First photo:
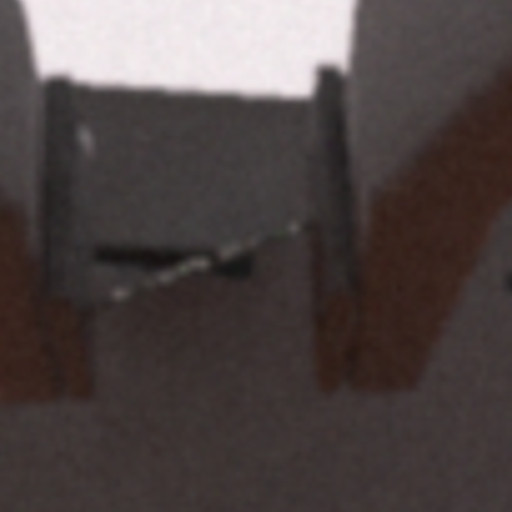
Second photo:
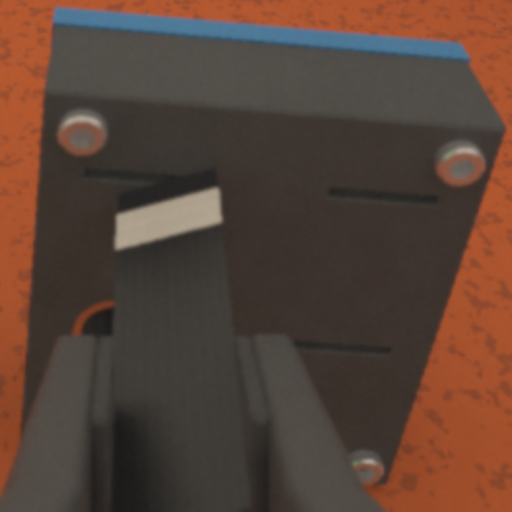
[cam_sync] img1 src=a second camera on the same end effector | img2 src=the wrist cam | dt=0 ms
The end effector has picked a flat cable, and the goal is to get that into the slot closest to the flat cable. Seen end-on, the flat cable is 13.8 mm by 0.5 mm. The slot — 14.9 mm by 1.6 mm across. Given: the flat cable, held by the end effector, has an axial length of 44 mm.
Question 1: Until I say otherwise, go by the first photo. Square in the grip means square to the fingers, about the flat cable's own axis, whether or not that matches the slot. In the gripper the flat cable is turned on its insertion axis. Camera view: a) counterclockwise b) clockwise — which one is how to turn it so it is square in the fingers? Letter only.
b
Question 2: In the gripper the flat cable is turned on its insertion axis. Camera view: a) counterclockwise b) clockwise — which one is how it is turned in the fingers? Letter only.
a
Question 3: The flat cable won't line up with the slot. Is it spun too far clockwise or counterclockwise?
It's spun 25.0° too far counterclockwise.
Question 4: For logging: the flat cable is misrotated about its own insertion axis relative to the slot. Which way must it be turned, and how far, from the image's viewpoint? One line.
clockwise 25.0 degrees
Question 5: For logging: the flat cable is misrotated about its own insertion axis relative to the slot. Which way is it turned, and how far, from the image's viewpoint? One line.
counterclockwise 25.0 degrees
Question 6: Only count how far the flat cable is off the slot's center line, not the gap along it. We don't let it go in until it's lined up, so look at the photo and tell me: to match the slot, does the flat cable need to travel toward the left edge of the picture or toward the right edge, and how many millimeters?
Toward the left edge, 3.8 mm
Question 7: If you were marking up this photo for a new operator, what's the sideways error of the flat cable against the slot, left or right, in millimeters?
Right, 3.8 mm
